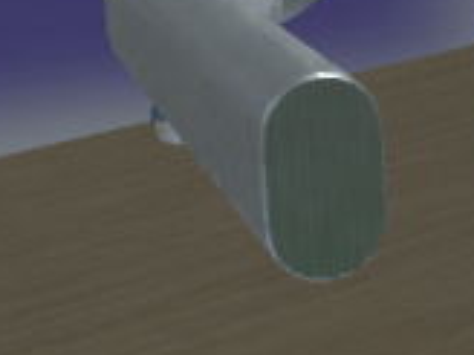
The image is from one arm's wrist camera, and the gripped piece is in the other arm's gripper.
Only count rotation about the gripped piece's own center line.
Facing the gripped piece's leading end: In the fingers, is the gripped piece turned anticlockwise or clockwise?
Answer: clockwise
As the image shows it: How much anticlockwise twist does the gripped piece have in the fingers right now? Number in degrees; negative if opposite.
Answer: -2
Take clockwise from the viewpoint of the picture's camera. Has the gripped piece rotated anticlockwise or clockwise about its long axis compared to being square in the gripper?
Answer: clockwise
